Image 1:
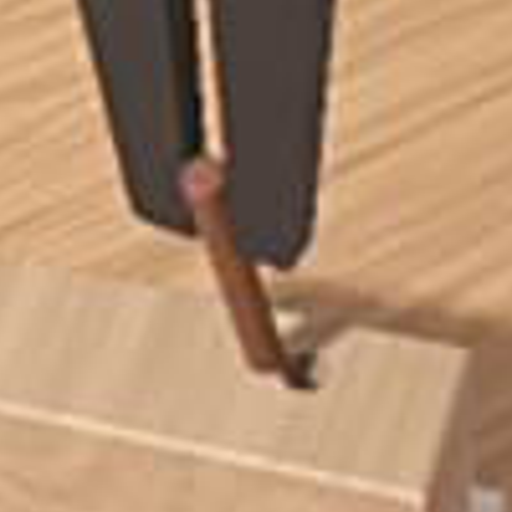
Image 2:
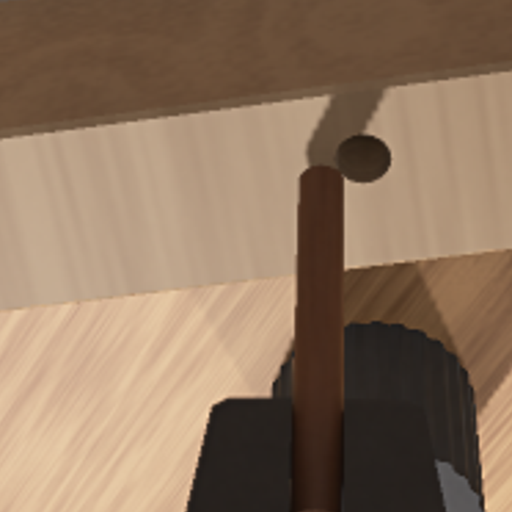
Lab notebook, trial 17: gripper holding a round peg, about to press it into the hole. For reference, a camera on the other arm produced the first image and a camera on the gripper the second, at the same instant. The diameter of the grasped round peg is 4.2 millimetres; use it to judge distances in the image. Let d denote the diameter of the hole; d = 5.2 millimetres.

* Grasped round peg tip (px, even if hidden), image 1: [266, 358]
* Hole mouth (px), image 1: [305, 372]
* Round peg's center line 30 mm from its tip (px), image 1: [218, 219]
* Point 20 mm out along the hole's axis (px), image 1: [298, 244]
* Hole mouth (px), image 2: [363, 159]
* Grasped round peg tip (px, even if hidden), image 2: [321, 177]
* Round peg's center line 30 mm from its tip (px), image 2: [317, 439]
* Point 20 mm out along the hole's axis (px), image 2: [365, 281]
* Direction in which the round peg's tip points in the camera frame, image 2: [0.03, -0.73, 0.69]
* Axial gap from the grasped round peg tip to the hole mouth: 1.5 mm
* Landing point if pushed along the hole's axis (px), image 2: [321, 168]
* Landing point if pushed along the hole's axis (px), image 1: [267, 368]

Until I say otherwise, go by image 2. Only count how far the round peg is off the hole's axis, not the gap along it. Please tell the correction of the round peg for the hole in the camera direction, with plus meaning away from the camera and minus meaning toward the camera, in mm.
-1.0 mm

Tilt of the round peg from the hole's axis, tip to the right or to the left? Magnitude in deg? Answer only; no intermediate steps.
0°

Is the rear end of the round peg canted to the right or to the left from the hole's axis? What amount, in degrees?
0°

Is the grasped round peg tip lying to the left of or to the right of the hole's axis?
Left

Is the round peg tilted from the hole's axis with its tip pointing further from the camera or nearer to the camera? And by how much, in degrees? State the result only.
Nearer, 14°
